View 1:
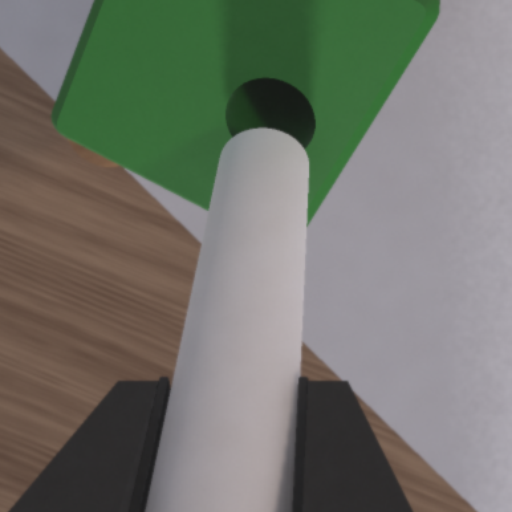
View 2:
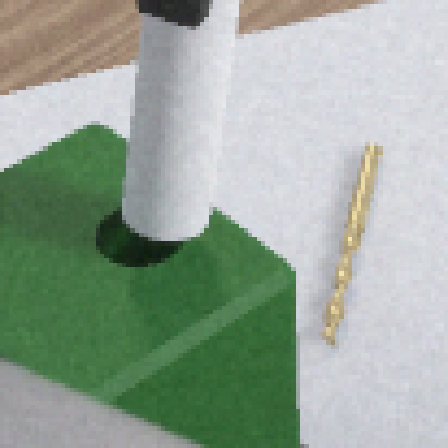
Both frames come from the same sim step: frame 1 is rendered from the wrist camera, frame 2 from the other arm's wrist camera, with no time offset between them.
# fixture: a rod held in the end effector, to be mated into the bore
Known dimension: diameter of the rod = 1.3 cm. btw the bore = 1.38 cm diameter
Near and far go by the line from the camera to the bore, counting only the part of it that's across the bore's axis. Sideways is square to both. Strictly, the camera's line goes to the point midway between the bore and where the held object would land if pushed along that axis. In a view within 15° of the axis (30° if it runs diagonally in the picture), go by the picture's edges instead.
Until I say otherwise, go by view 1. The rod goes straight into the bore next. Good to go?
Not yet. Swing the rod's back end 10.5° left and 2.5° closer to the camera, pivoting on its tip. Shift the rod 1.9 mm left and 4.0 mm closer to the camera. Then guide it straight in.

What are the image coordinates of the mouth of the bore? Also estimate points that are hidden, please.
(270, 120)

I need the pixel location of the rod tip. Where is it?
(265, 160)

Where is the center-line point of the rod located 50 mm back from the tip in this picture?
(223, 488)

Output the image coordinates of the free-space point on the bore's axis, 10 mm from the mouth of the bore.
(254, 152)

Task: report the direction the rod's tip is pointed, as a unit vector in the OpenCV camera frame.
[0.00, -0.53, 0.85]

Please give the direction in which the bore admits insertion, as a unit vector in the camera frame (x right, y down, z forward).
[0.15, -0.42, 0.89]

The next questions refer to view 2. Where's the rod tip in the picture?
(164, 219)

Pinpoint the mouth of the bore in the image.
(140, 235)

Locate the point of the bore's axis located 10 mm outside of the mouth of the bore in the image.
(134, 185)

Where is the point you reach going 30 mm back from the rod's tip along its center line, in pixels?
(185, 48)

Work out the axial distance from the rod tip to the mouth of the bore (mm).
4.5 mm

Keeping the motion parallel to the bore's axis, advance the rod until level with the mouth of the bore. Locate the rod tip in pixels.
(167, 241)

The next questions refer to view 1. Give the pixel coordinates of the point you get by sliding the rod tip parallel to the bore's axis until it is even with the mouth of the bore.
(271, 146)
